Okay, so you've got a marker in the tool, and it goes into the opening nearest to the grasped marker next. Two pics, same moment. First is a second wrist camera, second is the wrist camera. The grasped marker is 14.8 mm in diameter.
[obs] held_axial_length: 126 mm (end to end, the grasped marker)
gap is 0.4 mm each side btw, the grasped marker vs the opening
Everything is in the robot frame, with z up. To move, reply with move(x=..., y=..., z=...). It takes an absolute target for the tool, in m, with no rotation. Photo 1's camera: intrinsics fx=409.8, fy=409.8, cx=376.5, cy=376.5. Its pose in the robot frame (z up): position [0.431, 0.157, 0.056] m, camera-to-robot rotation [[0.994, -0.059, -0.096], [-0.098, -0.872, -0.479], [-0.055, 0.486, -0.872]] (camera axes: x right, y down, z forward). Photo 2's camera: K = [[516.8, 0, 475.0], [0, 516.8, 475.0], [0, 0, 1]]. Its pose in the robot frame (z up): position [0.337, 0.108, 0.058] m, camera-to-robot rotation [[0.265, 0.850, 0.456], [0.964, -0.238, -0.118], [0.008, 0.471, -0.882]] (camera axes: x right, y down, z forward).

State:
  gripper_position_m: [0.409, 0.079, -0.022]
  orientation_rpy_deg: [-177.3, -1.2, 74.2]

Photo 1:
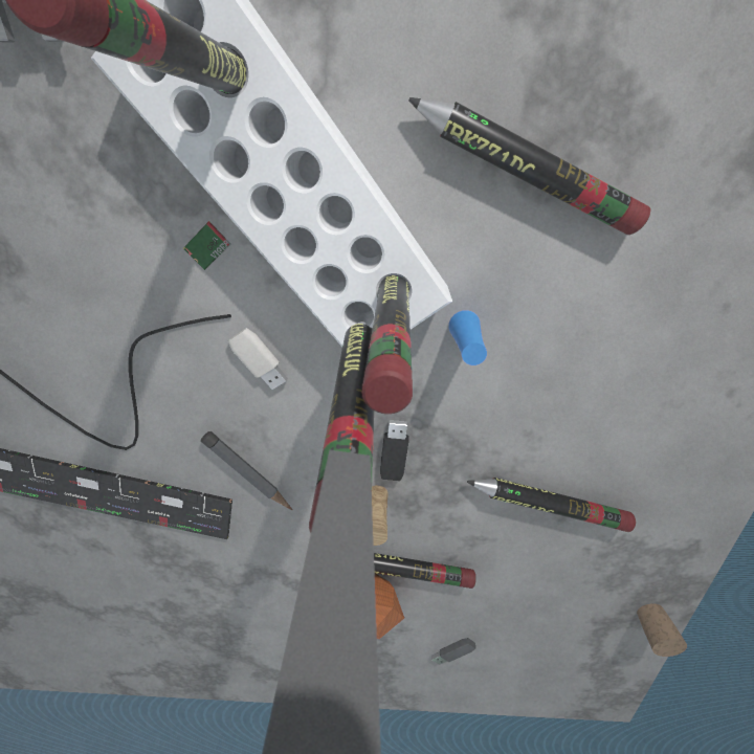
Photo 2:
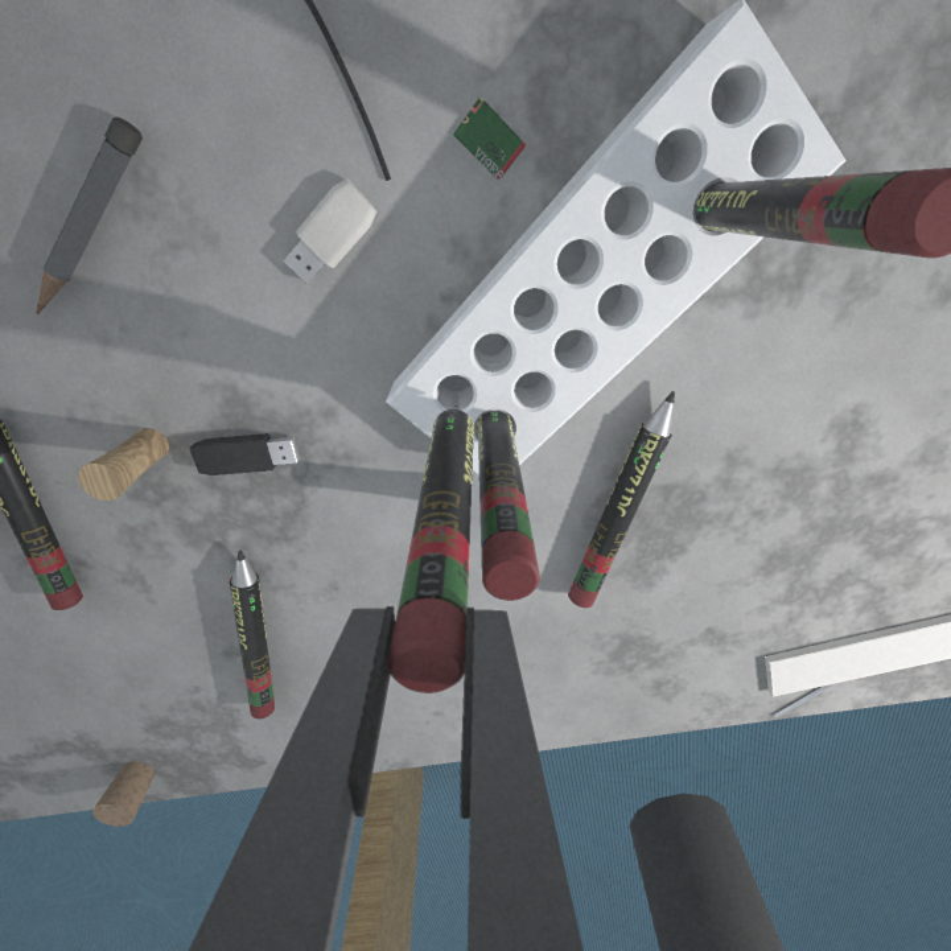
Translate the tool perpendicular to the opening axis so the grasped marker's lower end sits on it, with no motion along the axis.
move(x=0.406, y=0.079, z=-0.022)
